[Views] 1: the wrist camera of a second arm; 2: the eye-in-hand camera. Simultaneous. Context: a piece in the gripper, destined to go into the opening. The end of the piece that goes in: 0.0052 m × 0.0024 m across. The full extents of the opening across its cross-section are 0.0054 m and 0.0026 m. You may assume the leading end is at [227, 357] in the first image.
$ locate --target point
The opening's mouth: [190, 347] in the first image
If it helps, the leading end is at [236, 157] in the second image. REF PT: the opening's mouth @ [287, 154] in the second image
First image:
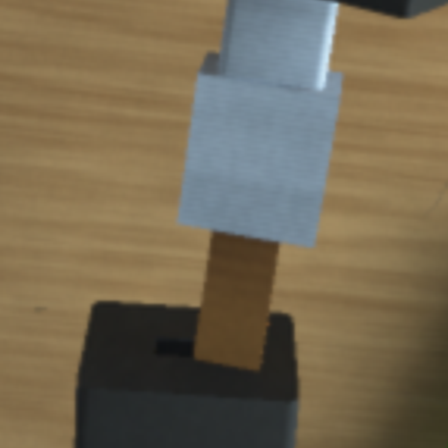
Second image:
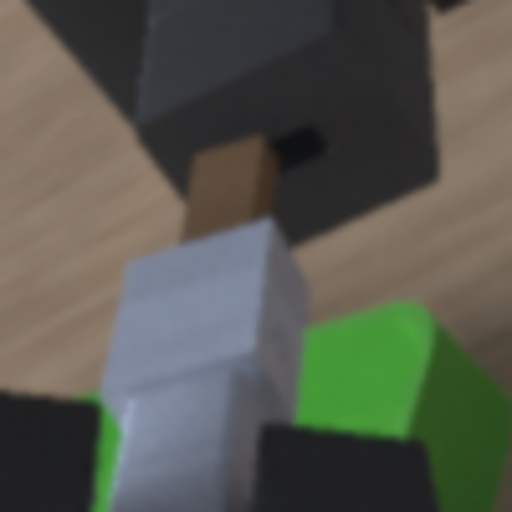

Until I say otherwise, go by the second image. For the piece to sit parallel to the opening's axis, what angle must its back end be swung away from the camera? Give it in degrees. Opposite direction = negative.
-2
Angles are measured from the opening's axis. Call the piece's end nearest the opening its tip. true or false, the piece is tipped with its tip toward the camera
true
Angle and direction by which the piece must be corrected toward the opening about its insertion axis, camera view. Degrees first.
6° counterclockwise
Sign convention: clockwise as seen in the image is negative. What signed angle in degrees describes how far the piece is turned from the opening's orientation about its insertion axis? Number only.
-6
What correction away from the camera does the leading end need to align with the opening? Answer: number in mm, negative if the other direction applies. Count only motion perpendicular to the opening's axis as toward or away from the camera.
-0.2
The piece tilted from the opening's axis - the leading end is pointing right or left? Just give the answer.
Right
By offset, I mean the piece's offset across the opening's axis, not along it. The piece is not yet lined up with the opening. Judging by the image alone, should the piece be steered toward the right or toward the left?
Toward the right
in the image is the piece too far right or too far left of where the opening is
too far left
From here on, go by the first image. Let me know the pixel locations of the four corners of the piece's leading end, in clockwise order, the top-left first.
[197, 344], [261, 356], [259, 371], [193, 359]
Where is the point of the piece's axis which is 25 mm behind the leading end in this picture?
[274, 58]
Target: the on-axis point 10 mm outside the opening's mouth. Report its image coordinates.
[196, 234]
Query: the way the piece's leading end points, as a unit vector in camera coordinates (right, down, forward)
[-0.12, 0.94, 0.32]
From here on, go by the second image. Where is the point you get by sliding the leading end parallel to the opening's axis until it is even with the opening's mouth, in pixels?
[237, 153]
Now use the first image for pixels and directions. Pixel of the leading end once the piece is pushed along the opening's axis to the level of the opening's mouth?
[227, 361]
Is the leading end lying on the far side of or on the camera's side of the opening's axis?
Camera's side
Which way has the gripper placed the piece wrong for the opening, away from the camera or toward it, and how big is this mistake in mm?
Toward the camera, 1.7 mm.
